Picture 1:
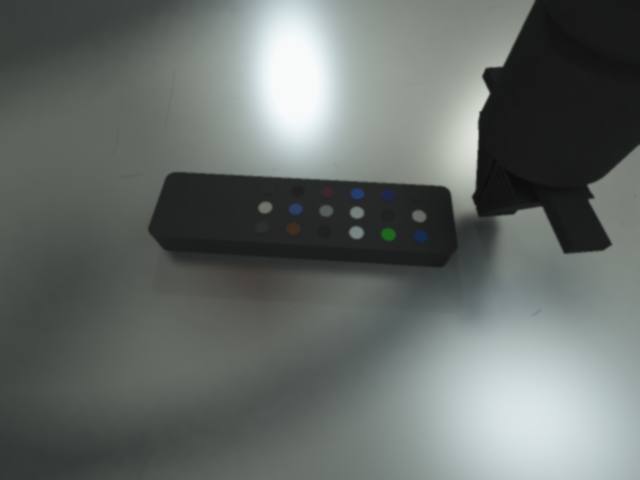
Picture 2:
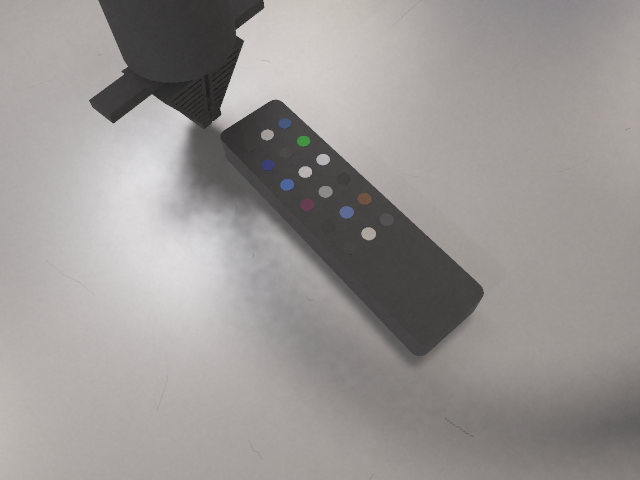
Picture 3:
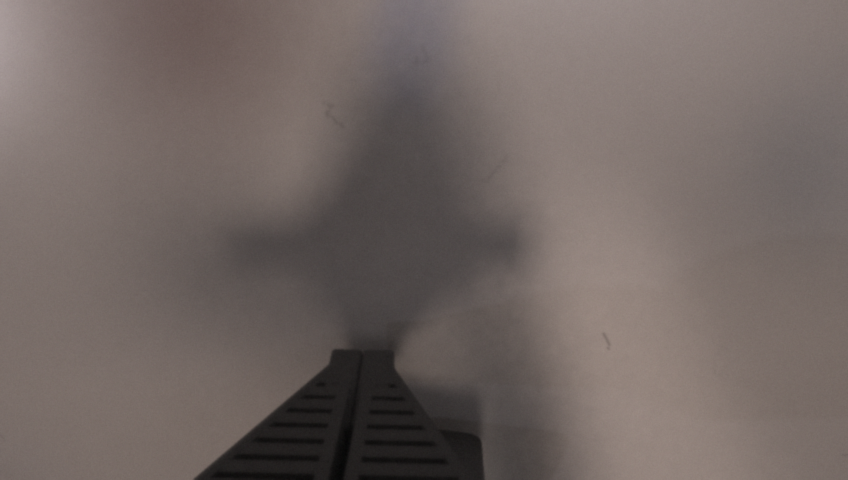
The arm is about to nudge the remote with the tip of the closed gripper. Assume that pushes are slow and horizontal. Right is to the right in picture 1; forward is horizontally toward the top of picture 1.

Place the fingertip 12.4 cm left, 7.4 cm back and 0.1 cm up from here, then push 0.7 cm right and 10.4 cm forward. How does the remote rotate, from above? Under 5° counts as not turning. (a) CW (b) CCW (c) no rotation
a
